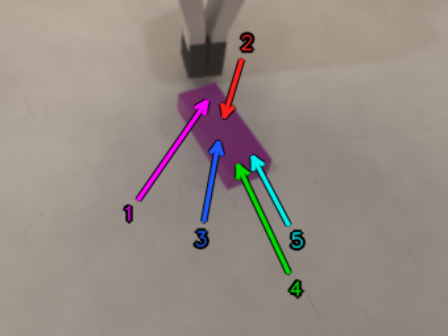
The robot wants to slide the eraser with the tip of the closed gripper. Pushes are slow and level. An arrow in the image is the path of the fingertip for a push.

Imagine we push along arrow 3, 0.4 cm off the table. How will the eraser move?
It slides, and turns counterclockwise by about 25° (seen from above).
